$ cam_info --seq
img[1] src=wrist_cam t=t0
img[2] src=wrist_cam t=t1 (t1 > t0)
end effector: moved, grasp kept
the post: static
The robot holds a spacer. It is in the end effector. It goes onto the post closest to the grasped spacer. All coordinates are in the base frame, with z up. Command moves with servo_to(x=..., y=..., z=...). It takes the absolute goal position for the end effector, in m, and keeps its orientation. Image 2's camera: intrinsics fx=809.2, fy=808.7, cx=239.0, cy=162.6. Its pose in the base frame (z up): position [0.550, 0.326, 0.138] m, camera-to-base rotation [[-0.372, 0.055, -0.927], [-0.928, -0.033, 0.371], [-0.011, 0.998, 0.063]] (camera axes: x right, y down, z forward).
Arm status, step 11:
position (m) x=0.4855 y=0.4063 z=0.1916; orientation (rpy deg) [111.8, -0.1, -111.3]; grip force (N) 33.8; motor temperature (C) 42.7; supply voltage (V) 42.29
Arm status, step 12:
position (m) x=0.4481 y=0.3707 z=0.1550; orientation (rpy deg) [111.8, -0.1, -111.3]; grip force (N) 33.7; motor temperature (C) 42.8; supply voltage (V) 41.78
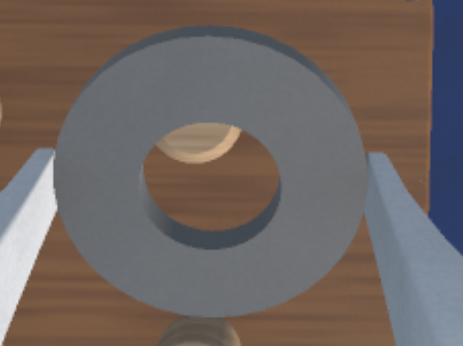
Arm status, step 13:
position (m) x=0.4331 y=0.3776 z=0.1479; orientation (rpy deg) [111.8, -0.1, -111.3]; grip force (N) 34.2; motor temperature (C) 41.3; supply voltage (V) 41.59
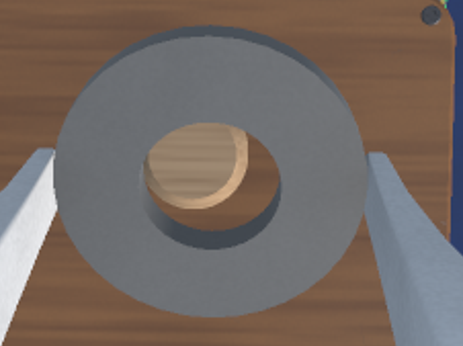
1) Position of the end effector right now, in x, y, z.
x=0.4331 y=0.3776 z=0.1479
